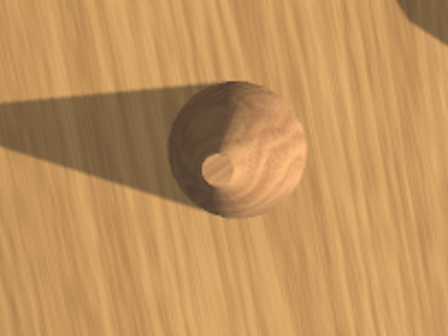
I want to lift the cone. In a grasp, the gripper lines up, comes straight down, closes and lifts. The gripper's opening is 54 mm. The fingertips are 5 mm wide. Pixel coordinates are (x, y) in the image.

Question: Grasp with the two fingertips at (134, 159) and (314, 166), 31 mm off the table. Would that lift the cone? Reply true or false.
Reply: true
